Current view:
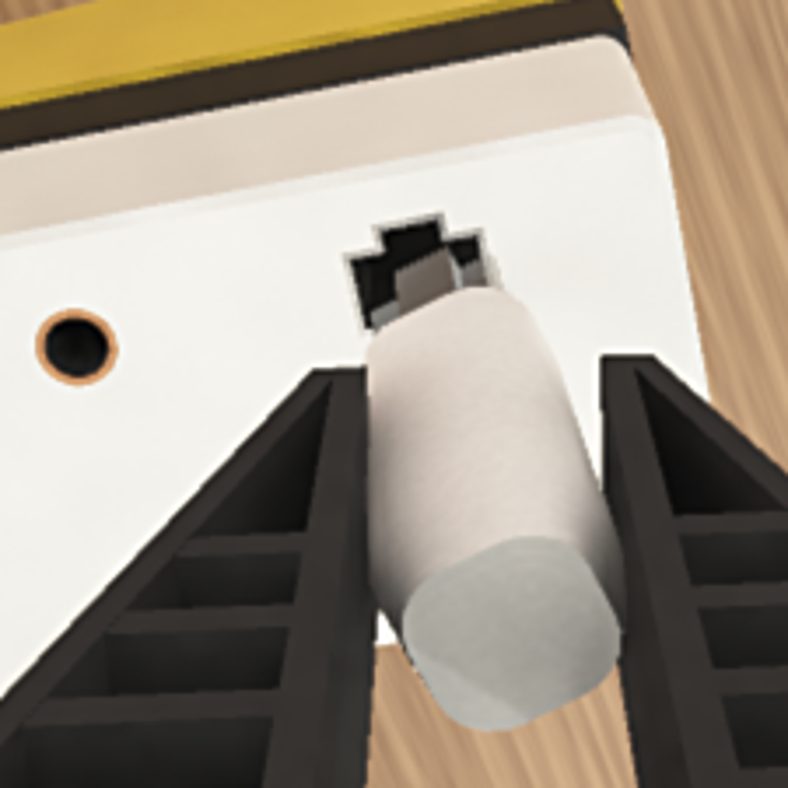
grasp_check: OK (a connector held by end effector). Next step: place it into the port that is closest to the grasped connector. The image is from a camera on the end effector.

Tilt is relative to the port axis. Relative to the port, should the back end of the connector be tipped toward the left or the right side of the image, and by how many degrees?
Toward the left side, 4 degrees
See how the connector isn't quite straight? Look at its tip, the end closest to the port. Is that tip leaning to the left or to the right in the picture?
Left
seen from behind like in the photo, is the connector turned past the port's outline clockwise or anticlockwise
anticlockwise
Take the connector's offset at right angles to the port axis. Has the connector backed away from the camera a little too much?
No
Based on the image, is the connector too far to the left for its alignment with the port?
No
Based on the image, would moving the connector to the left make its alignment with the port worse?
No
